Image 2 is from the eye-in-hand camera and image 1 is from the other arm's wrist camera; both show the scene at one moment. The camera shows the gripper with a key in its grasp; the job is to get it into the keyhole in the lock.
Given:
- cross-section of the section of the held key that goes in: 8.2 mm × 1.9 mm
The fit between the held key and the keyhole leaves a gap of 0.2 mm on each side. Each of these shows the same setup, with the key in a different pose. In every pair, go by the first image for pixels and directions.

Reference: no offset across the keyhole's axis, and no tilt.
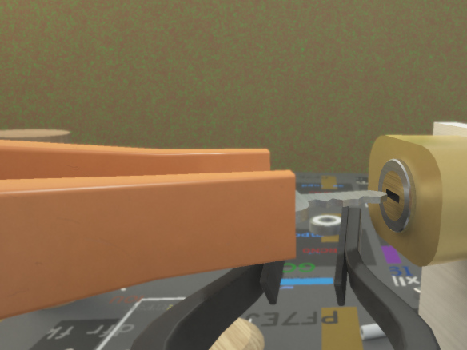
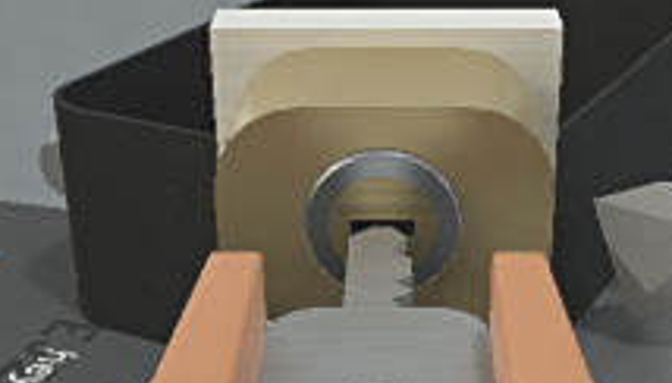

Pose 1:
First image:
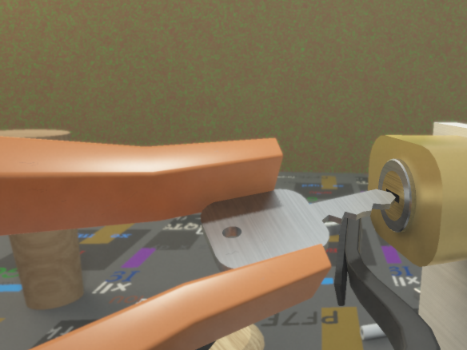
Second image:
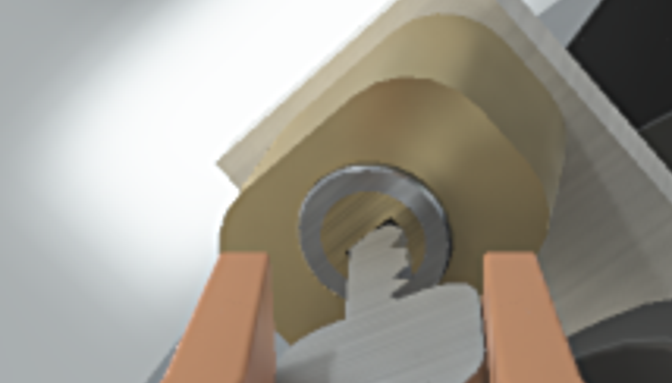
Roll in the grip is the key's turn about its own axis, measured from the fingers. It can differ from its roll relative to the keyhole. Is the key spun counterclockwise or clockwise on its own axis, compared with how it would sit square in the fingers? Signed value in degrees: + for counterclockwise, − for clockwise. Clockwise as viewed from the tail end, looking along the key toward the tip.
23
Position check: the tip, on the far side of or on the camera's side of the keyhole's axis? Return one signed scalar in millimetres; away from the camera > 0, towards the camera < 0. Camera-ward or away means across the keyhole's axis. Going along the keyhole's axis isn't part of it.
-2.3
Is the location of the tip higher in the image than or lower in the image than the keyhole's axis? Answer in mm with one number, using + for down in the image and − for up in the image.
0.5
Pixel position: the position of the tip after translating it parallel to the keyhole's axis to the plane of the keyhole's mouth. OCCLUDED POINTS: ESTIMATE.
(396, 197)

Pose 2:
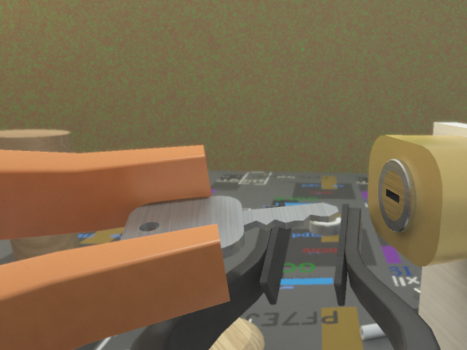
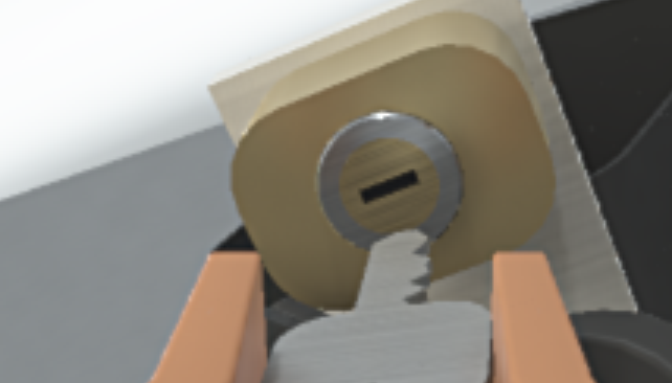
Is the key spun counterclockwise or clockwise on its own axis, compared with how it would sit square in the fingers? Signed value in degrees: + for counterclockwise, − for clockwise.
11
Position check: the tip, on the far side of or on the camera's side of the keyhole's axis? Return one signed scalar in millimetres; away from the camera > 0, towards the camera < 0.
-1.5
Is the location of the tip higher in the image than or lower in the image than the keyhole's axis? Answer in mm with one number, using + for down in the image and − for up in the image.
3.3
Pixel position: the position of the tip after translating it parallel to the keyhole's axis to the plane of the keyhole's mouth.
(395, 207)

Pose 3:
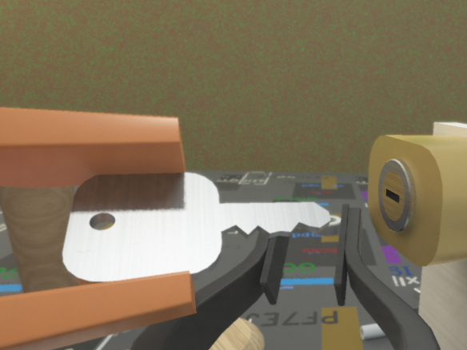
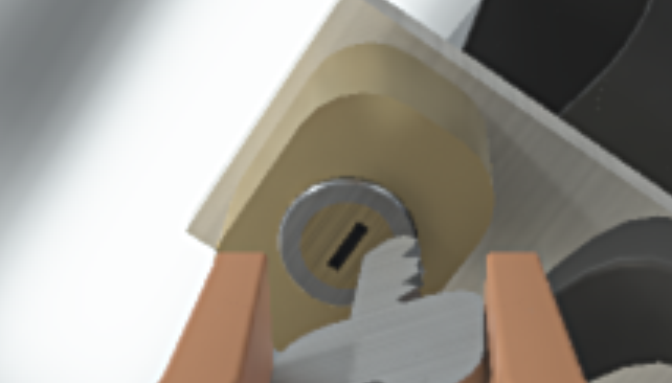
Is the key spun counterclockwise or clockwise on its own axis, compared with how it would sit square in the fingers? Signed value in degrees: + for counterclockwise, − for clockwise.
19
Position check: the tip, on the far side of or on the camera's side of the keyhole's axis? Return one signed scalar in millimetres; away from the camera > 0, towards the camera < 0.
-12.5
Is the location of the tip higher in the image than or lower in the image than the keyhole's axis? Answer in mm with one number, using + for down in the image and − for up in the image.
4.5
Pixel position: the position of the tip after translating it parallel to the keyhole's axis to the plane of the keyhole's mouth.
(415, 210)

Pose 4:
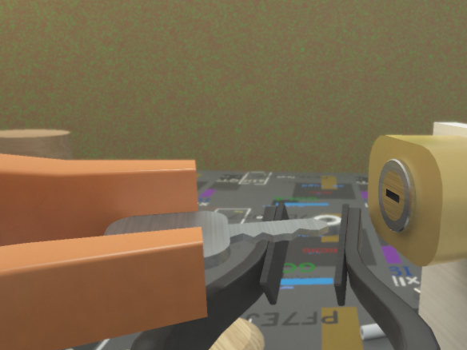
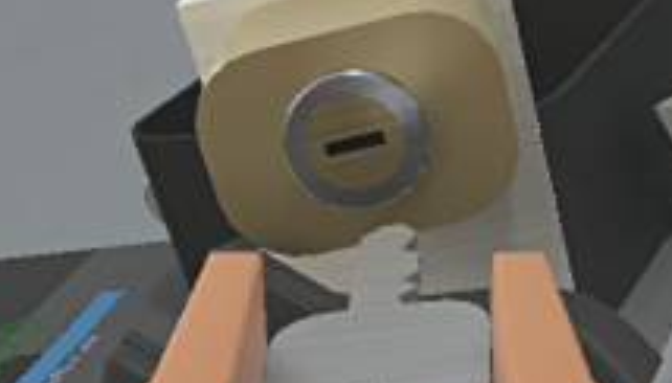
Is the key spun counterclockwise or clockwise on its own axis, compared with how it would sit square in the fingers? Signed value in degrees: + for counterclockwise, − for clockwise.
9
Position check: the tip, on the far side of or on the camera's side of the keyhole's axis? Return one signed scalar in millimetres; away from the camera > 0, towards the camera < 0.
-2.8
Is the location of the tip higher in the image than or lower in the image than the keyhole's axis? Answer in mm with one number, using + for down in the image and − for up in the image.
6.9
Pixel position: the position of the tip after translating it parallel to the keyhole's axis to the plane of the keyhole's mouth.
(399, 219)
